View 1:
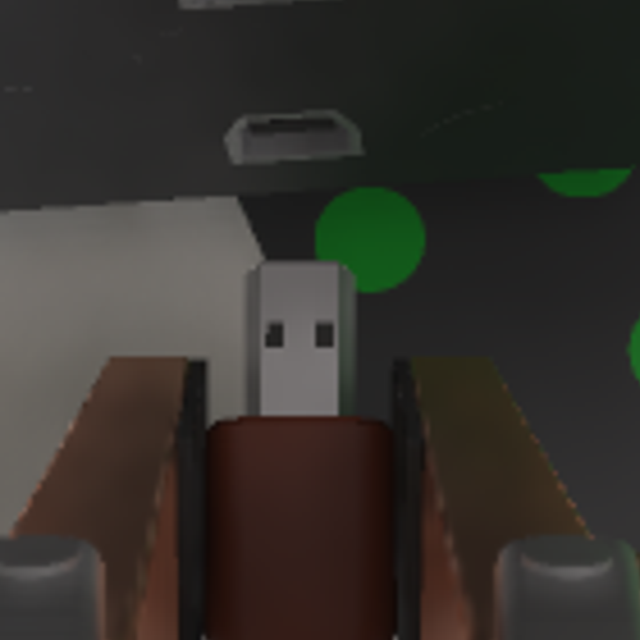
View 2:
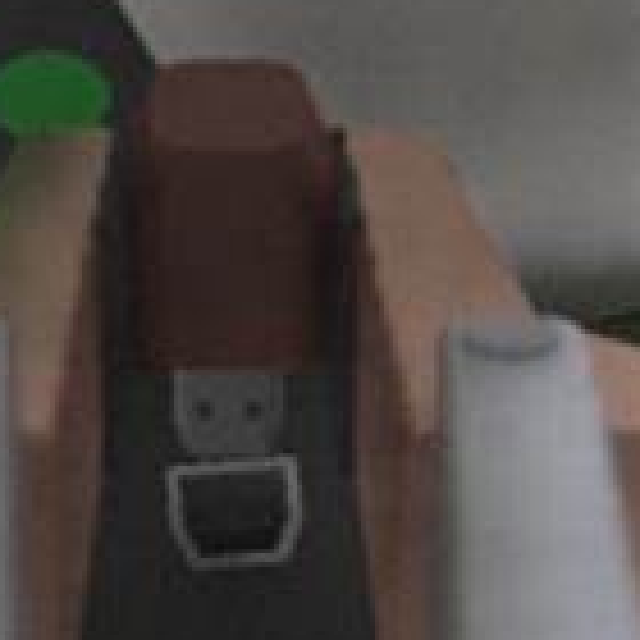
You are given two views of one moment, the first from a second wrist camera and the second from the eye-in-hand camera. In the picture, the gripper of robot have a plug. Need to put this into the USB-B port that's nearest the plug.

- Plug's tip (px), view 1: [299, 273]
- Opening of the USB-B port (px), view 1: [292, 137]
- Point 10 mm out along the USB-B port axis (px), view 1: [298, 264]
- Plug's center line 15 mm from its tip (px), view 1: [299, 472]
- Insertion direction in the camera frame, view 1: [-0.05, -0.97, 0.24]
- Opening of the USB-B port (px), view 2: [235, 512]
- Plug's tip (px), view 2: [228, 416]
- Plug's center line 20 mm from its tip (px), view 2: [228, 236]
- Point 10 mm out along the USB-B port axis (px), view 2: [229, 435]
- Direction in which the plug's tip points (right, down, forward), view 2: [0.00, 0.70, 0.71]
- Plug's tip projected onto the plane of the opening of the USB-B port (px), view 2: [234, 495]
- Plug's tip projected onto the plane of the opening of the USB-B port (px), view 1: [293, 144]
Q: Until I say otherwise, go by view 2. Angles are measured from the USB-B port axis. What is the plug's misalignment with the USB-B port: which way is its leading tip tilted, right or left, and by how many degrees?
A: Left, 3 degrees
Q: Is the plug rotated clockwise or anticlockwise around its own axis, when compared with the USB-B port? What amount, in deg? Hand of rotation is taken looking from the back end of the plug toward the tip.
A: 4° clockwise
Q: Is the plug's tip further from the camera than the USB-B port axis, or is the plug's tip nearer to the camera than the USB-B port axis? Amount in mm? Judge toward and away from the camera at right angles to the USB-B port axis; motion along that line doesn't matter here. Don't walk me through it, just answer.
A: 2 mm further
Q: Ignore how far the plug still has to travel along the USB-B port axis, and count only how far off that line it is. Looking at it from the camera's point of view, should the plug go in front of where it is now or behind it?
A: front
